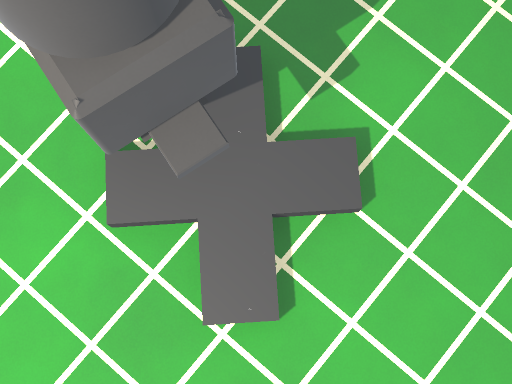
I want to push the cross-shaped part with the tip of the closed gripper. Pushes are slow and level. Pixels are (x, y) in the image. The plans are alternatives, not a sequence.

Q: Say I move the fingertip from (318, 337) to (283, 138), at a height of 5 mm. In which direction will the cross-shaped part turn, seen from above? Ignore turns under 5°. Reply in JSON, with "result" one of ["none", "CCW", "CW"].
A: {"result": "CCW"}

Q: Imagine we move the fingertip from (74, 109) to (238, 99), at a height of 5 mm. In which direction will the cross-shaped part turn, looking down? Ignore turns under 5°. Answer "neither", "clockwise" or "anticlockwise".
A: clockwise

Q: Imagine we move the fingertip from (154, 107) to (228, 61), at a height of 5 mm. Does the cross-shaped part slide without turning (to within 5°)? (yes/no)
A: no

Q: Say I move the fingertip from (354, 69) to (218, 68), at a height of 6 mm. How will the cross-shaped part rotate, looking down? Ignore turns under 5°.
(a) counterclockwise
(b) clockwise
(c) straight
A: a

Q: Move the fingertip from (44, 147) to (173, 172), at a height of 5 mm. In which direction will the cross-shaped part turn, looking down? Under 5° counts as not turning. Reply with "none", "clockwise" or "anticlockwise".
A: none

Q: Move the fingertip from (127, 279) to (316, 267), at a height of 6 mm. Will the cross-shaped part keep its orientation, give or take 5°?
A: No

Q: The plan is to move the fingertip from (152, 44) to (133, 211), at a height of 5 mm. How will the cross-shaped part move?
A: It slides, and turns counterclockwise by about 30° (seen from above).

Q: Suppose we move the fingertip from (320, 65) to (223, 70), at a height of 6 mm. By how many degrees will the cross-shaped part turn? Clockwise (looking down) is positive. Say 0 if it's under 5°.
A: -19

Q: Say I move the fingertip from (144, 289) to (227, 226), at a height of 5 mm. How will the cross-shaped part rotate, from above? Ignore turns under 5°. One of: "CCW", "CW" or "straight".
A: CCW
